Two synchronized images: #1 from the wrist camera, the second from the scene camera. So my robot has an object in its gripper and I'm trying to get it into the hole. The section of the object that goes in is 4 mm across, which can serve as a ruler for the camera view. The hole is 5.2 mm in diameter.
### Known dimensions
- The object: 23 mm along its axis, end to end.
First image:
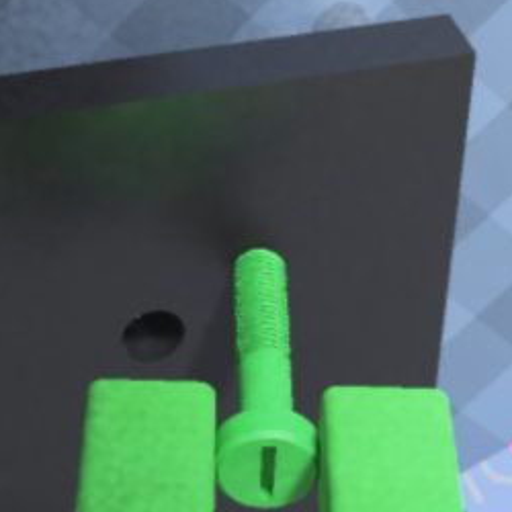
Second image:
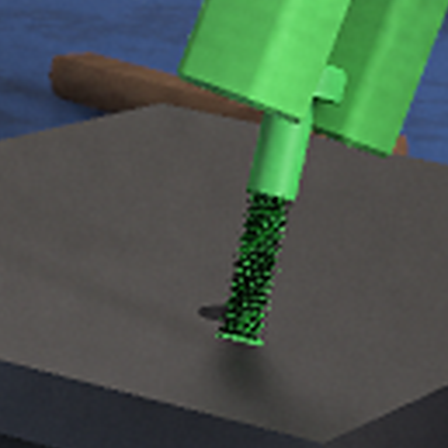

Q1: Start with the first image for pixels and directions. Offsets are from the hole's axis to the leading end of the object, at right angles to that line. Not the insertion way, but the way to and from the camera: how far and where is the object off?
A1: 2.4 mm too close to the camera
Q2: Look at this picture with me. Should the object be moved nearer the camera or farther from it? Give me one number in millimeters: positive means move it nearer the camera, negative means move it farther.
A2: -2.4 mm
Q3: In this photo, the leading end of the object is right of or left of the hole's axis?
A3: right
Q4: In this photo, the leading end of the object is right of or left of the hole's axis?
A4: right
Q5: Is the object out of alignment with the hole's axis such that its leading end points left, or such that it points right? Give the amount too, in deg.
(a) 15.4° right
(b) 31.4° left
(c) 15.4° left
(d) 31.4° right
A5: a
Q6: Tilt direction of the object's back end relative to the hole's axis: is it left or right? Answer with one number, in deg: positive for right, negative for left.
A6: -15.4
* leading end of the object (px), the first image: [259, 268]
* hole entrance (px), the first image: [153, 336]
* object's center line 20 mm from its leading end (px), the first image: [266, 448]
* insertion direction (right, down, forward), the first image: [-0.31, -0.66, 0.69]
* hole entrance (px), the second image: [228, 314]
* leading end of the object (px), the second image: [238, 340]
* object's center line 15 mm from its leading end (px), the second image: [279, 154]
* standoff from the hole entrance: 0.6 mm
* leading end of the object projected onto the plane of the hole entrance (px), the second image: [237, 348]
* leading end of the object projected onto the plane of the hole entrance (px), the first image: [256, 263]
